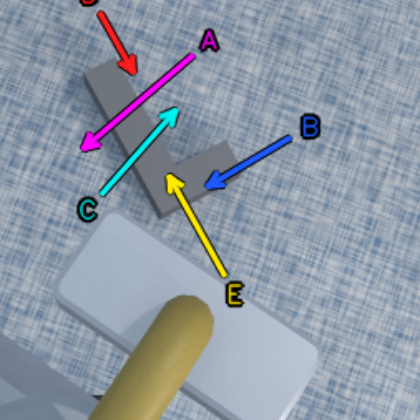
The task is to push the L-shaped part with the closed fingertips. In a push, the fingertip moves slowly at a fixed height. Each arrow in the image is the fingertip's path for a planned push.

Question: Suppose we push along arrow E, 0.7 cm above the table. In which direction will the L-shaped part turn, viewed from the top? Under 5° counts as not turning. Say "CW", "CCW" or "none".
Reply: none
